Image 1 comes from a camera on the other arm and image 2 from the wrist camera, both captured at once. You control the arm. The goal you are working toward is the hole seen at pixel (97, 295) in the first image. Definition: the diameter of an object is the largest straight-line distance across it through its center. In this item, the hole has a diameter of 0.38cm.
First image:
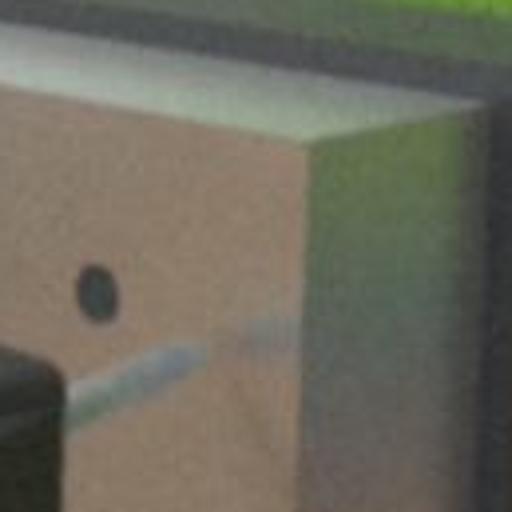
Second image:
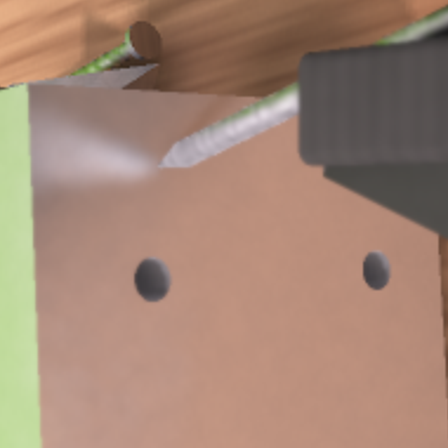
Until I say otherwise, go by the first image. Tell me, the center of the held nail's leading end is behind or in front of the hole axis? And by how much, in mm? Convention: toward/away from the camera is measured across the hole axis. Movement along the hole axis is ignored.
8.6 mm in front
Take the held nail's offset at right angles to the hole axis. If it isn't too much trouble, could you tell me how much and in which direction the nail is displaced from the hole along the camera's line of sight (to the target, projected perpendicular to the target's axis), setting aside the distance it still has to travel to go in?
8.6 mm toward the camera
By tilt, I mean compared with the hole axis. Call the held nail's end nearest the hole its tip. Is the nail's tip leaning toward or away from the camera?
It's leaning away from the camera.
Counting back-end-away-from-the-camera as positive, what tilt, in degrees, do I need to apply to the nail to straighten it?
10.3 degrees
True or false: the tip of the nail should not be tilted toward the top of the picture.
True
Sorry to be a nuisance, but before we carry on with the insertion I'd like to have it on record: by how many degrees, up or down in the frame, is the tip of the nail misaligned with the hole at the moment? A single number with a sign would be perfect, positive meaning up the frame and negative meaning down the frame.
+4.5°
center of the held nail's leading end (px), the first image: x=212, y=344
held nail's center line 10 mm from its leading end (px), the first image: x=112, y=391
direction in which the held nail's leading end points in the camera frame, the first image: [0.36, -0.05, 0.93]
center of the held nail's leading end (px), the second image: x=159, y=166
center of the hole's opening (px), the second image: x=152, y=279
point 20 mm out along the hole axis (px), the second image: x=311, y=270
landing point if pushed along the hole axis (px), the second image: x=158, y=166
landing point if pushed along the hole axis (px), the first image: x=214, y=344
